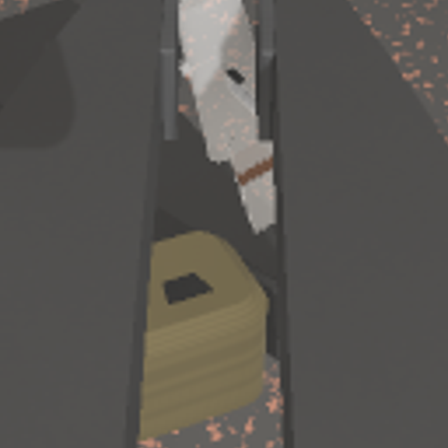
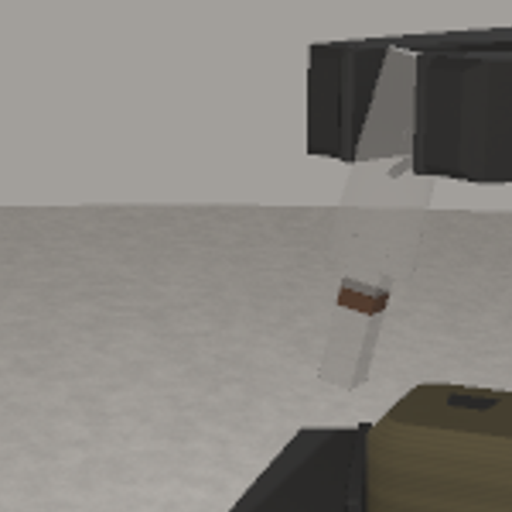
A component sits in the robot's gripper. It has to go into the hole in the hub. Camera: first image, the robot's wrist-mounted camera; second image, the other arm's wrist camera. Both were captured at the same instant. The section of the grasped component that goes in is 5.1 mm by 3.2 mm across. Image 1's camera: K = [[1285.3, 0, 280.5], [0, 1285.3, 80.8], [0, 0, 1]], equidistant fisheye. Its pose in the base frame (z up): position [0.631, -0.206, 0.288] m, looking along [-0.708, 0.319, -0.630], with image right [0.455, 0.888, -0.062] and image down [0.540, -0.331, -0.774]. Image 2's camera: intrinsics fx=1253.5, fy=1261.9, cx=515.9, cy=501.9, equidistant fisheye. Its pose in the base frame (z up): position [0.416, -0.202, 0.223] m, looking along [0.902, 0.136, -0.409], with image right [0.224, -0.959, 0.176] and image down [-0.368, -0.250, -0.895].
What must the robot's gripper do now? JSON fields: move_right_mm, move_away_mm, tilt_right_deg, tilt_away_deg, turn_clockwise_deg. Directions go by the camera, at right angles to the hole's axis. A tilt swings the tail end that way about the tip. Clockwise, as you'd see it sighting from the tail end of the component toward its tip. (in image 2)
{"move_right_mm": 13.7, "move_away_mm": 0.8, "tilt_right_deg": -13, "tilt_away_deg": 5, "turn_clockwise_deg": 4}
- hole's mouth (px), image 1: (184, 287)
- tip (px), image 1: (266, 216)
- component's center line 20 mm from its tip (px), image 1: (231, 93)
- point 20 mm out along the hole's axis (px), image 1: (183, 150)
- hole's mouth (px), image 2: (471, 402)
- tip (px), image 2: (338, 379)
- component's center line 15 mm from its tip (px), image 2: (374, 242)
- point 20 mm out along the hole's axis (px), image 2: (479, 211)
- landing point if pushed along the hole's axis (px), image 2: (338, 402)
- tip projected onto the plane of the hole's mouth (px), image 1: (266, 231)
